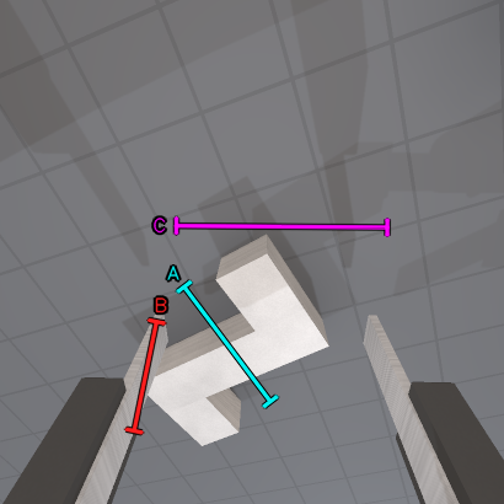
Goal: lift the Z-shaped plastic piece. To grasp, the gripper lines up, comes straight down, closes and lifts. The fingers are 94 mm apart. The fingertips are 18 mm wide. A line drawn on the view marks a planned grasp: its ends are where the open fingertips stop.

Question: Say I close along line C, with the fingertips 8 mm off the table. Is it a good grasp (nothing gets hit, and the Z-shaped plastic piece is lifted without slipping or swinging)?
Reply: No.
